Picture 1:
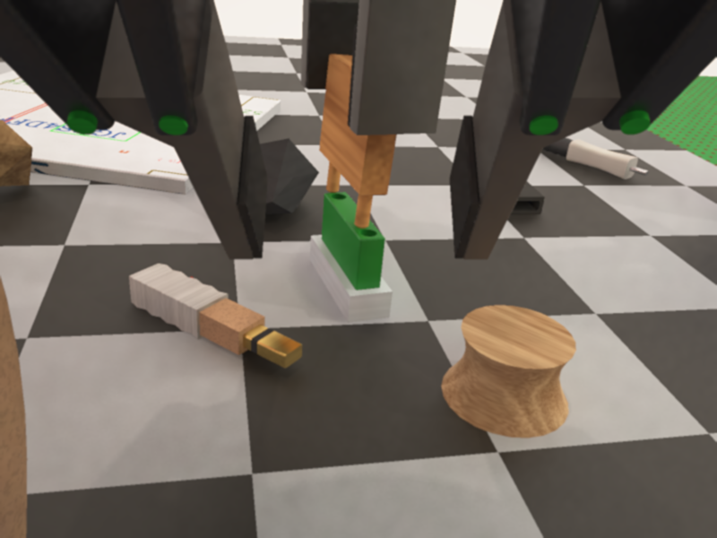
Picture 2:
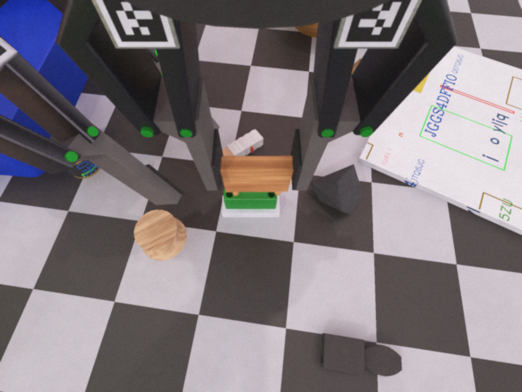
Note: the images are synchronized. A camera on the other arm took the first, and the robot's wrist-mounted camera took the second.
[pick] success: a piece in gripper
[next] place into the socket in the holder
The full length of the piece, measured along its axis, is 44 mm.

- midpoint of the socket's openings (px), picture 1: [352, 213]
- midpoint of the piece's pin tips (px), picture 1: [345, 207]
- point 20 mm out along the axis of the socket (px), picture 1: [357, 153]
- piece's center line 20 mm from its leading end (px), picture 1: [353, 147]
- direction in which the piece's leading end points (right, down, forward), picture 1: [-0.13, 0.88, 0.45]
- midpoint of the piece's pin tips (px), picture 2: [256, 192]
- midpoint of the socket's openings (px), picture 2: [250, 194]
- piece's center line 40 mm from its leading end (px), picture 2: [256, 166]
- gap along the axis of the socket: 0.0002 m
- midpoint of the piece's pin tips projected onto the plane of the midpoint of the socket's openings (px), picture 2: [256, 193]
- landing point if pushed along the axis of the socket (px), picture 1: [345, 208]
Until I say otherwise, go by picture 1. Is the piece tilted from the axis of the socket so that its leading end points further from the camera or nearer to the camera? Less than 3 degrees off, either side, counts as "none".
none
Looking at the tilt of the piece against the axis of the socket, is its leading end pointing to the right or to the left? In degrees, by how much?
left, 3 degrees
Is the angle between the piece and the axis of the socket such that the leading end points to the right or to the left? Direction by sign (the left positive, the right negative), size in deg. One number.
3
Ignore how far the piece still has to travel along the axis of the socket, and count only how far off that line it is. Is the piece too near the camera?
No
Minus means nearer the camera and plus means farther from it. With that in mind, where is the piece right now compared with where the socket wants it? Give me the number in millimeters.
+3.9 mm
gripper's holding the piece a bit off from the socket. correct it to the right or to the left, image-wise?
to the right
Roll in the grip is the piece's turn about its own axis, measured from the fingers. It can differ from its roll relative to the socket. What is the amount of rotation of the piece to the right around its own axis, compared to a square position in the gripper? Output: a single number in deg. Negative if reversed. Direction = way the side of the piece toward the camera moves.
0
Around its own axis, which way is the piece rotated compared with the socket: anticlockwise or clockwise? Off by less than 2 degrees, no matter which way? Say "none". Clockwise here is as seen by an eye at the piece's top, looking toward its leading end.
none
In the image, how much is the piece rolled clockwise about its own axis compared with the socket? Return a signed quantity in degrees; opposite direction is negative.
0
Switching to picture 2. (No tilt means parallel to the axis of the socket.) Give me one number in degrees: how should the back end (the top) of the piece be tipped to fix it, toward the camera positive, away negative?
-3°
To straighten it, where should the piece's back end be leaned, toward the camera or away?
It should be leaned away from the camera.
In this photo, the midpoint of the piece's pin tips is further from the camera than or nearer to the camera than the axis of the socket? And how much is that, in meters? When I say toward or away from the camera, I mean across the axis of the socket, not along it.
further, 0.0007 m
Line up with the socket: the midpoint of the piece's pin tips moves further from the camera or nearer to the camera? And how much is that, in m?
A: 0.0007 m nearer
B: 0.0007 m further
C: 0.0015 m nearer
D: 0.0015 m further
A
